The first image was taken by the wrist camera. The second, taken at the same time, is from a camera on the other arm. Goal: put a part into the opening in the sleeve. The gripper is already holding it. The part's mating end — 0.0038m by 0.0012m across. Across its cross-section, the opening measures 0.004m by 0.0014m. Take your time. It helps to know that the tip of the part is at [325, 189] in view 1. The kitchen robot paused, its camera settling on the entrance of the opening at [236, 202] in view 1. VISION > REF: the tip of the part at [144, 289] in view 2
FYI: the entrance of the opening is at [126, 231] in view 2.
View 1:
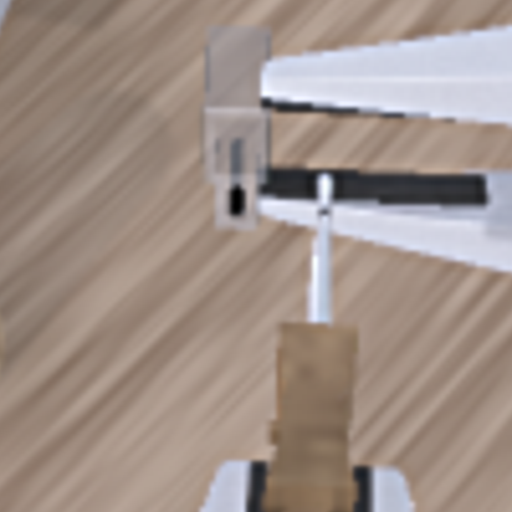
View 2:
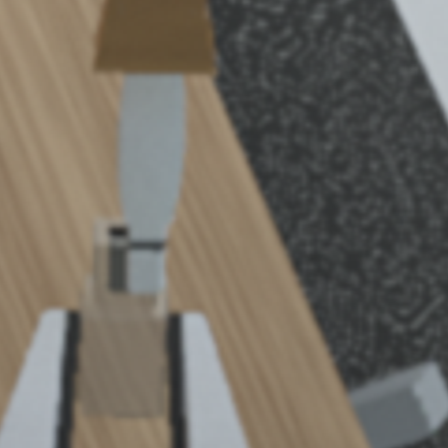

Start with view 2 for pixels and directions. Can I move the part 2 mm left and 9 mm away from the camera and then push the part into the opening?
No. Tilt the part's tail end 4 degrees towards the camera, pivoting on its leading end. Then make that move, and push it straight in.
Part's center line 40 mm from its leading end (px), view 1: [312, 445]
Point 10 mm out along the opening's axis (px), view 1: [236, 258]
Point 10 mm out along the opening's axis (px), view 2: [127, 164]
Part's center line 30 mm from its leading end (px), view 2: [154, 50]
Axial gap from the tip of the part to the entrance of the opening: 0 mm
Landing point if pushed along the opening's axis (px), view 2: [144, 291]
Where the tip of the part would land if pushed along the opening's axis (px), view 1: [325, 187]
